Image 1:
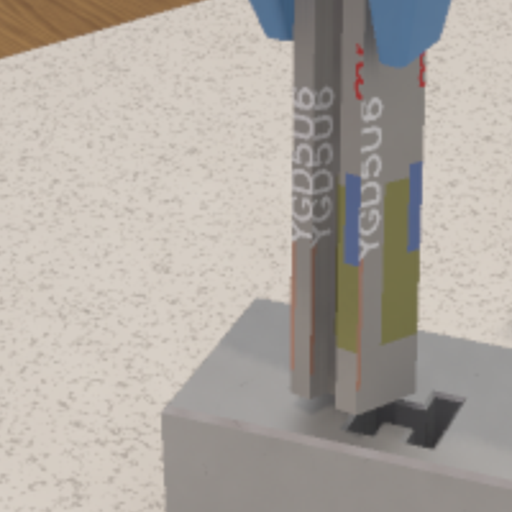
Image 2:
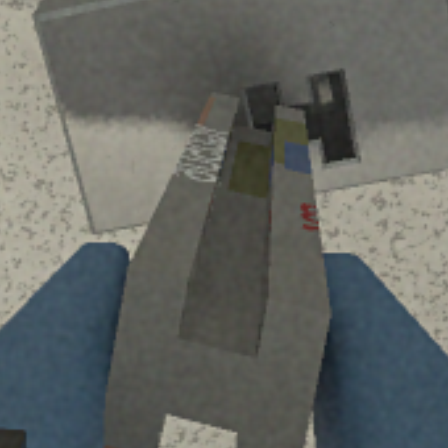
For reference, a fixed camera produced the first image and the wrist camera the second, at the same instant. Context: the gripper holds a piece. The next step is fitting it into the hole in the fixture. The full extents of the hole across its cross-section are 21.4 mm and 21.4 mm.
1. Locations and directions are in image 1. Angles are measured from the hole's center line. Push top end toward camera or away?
toward
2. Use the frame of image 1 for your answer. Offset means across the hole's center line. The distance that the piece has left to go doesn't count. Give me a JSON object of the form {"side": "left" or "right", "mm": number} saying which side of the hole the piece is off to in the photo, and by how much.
{"side": "left", "mm": 12.1}
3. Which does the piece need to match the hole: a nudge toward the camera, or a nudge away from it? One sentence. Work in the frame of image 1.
It needs a nudge toward the camera.
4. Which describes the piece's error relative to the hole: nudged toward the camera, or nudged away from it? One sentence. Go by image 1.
It's nudged away from the camera.
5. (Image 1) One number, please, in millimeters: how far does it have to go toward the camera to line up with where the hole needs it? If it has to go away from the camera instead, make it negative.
+3.4 mm
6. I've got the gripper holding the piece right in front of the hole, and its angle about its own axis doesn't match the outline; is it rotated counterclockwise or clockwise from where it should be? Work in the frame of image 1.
It's rotated 22° clockwise from where it should be.
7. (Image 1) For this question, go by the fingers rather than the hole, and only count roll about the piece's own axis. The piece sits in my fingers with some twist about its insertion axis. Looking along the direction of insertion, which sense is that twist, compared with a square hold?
Clockwise
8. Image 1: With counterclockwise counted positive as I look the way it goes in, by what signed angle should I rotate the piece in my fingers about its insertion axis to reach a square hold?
9°
